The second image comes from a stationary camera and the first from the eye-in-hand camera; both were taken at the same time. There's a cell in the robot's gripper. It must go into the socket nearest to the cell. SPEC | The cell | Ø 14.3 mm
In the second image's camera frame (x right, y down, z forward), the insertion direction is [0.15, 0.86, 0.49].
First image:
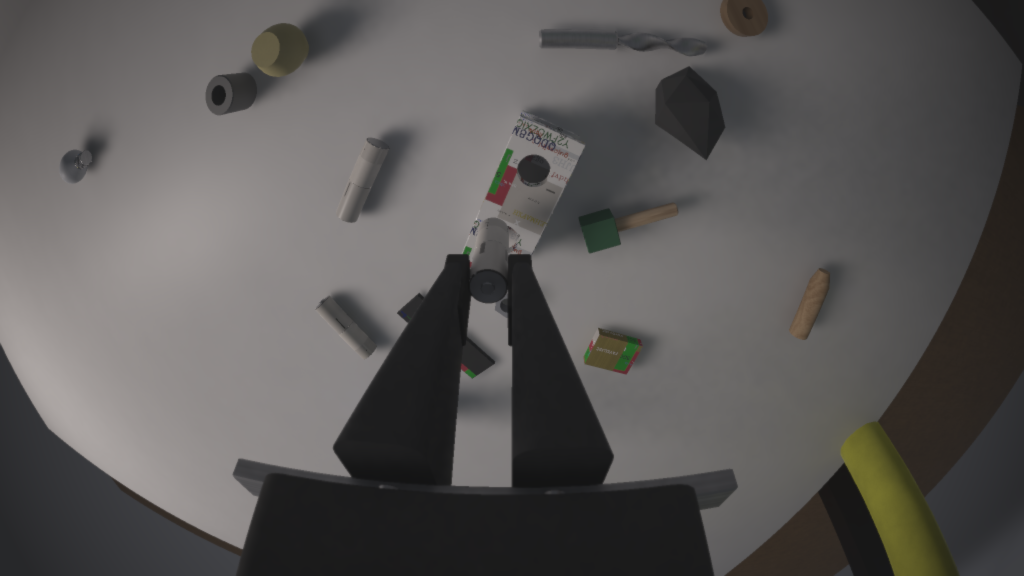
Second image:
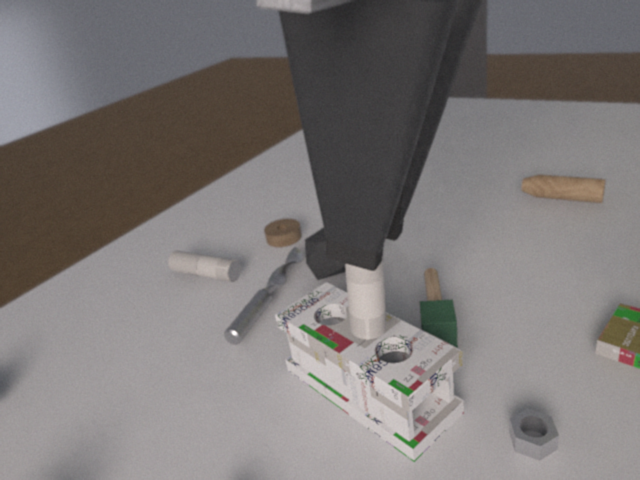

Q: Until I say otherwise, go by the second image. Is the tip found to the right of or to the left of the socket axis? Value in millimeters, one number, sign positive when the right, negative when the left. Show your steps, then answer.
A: Tip at (368, 328), socket at (393, 349)
Gap along the axis ≈ 11.6 mm
Pushed straight in, it lands at (371, 350)
Its miss has a component of 22.7 px to the left
Scale that way ≈ 2.46 px/mm
Offset = 22.7 / 2.46 = 9.2 mm
Answer: -9.2
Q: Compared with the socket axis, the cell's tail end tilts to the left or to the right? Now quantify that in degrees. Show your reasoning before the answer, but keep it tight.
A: Tip at (368, 328)
20 mm back along its center line: (365, 286)
If it were straight, that would be at (362, 287)
The difference has a component of 3.0 px to the right
At about 2.63 px/mm, that's 3.0 / 2.63 = 1.1 mm
Its tail end leans asin(1.1 / 20) = 3° that way, so its tip points to the left
Answer: right, 3°
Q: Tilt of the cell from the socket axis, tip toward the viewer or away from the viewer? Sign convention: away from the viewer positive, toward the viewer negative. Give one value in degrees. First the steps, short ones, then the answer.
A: If it were straight, the cell would be seen about 51° from end-on
It's seen about 53° from end-on
Its tail end leans 53 - 51 = 2° away from the viewer, so its tip points toward the viewer
Answer: -2
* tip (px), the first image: (493, 231)
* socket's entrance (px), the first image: (502, 239)
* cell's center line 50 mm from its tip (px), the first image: (487, 287)
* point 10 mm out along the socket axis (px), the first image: (500, 247)
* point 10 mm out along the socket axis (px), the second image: (391, 330)
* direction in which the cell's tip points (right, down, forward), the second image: [0.09, 0.88, 0.46]
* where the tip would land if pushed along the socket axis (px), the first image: (495, 223)
